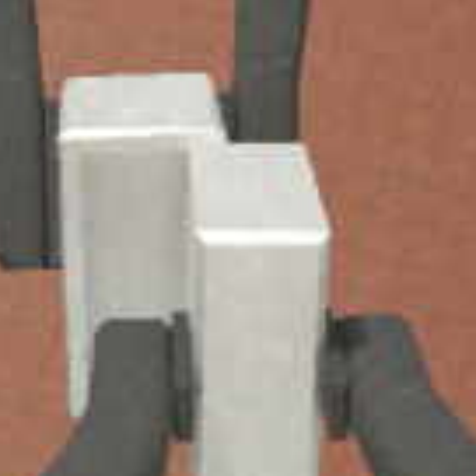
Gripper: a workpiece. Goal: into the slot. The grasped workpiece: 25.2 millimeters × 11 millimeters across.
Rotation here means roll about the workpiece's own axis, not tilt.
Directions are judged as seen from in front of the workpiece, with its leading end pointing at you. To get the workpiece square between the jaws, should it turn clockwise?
yes
